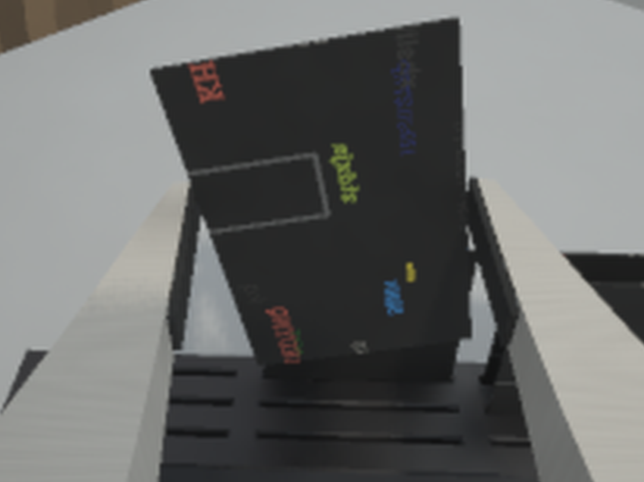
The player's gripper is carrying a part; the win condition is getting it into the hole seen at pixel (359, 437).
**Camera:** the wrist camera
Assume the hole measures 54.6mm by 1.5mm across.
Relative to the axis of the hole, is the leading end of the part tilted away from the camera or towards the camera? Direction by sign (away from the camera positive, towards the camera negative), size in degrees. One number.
2
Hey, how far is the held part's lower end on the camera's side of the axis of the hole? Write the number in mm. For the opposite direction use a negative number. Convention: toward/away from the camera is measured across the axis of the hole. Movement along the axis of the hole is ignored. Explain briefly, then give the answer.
Leading end at (363, 351), hole at (359, 437)
Gap along the axis ≈ 27.9 mm
Pushed straight in, it lands at (358, 415)
Its miss has a component of 22.2 px away from the camera
Scale that way ≈ 3.21 px/mm
Offset = 22.2 / 3.21 = 6.9 mm
Answer: -6.9
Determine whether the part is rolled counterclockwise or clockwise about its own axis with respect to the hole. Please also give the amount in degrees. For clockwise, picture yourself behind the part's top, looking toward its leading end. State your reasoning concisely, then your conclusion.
Across its leading end, its midline runs from (263, 364) to (466, 338)
Matched to the hole, that would run from (263, 359) to (467, 343)
So it's rolled about 3° counterclockwise
Answer: counterclockwise, 3 degrees
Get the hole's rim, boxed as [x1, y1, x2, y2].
[260, 432, 458, 443]
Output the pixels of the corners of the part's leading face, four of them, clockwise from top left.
(263, 362), (465, 337), (466, 340), (263, 365)
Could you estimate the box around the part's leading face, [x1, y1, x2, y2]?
[263, 337, 466, 365]
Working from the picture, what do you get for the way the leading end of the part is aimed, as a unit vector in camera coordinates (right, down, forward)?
[0.17, 0.74, 0.66]
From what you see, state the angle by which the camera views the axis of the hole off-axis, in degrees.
32 degrees
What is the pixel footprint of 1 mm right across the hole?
3.7
